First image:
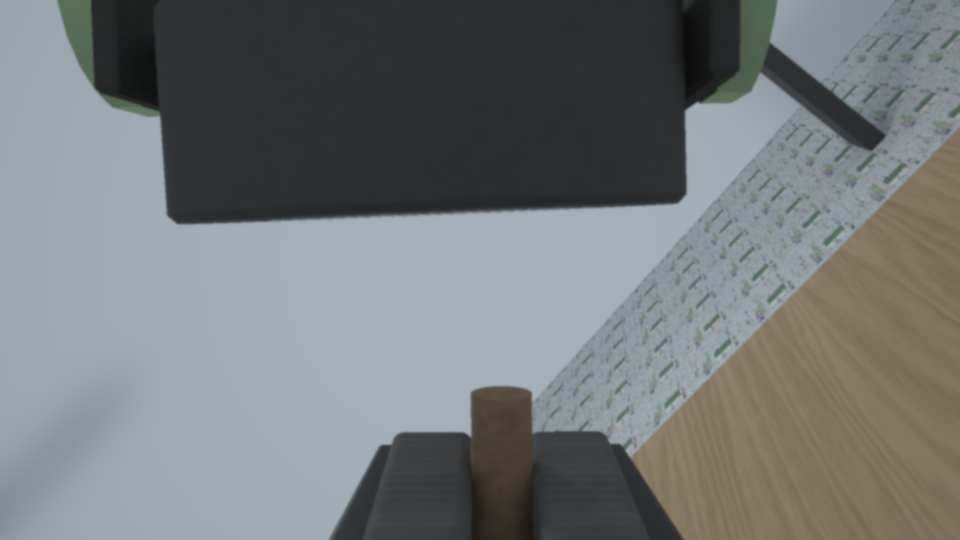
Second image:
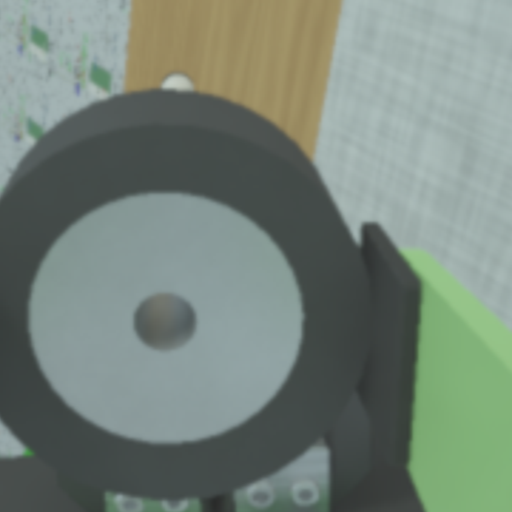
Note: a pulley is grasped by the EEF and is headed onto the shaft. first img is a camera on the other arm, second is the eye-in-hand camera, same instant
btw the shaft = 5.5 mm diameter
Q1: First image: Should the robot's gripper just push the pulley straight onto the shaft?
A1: Not yet. Move the pulley 6 mm to the right and 6 mm toward the viewer. Then push it straight on.
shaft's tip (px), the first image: [501, 392]
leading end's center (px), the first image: [432, 214]
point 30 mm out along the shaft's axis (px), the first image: [498, 53]
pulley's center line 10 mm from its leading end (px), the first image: [427, 110]
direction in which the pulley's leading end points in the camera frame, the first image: [0.04, 1.00, 0.06]
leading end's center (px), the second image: [165, 256]
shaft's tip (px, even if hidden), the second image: [205, 245]
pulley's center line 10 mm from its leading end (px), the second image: [165, 291]
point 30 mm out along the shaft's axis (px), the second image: [224, 350]
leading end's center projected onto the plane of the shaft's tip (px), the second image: [162, 211]
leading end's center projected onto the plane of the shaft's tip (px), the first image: [434, 378]
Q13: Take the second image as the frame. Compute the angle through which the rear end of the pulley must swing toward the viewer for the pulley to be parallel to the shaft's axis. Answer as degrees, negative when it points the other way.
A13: 0
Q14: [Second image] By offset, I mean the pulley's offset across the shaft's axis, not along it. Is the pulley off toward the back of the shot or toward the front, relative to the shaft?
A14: Toward the front
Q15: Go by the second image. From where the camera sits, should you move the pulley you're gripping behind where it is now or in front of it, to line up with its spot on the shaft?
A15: Behind
